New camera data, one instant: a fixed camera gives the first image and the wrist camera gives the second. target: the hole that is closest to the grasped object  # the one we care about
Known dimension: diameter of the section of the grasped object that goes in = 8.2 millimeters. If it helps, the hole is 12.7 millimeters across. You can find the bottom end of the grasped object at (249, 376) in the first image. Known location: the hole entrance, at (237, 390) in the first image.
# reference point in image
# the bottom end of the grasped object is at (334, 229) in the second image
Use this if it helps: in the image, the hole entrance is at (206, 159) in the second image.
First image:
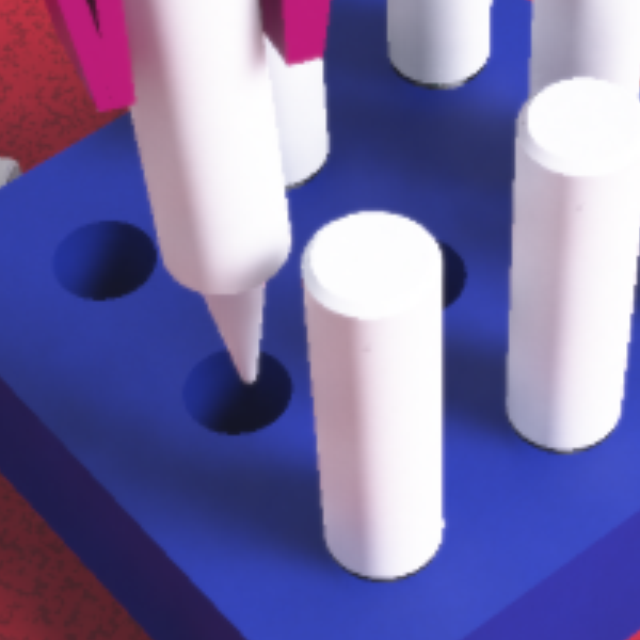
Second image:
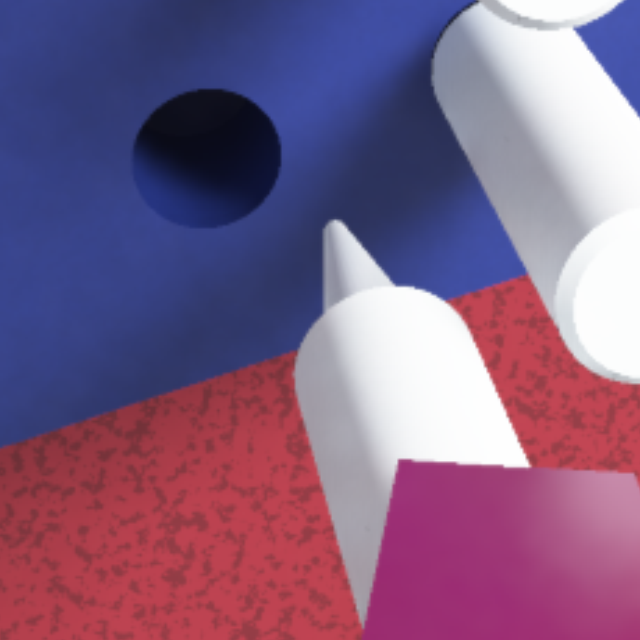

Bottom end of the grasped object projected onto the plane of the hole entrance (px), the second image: (311, 164)
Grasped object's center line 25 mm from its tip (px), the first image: (221, 220)
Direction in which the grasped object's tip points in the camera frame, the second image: [-0.18, -0.29, 0.94]
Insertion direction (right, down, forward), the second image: [-0.16, -0.26, 0.95]
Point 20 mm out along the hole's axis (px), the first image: (221, 274)
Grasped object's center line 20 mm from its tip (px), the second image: (380, 357)
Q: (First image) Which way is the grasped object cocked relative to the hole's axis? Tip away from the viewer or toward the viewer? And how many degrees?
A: 1 degree away
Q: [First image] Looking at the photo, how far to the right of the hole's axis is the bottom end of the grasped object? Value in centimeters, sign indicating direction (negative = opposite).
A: +0.15
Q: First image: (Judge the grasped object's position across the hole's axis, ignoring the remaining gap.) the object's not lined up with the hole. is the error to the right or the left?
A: to the right
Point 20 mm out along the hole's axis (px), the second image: (231, 262)
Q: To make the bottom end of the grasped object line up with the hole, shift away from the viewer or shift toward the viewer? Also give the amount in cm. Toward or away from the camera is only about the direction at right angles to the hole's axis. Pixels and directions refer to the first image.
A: 0.88 cm away
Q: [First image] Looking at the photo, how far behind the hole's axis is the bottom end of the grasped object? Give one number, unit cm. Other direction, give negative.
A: -0.88
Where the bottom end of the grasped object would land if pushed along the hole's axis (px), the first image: (258, 449)
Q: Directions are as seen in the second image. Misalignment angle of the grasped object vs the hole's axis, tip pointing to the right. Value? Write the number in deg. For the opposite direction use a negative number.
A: 0
